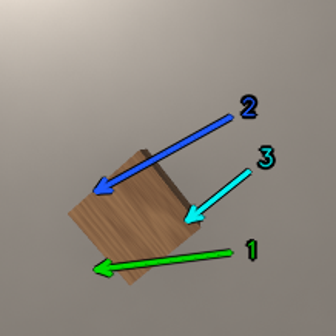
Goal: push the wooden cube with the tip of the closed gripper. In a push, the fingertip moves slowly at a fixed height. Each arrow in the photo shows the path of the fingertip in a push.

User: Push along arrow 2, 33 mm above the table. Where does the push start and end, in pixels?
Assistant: From (230, 117) to (97, 191)

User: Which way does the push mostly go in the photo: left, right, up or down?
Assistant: left

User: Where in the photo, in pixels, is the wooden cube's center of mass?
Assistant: (138, 215)

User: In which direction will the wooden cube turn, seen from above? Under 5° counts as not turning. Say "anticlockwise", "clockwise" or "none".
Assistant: anticlockwise
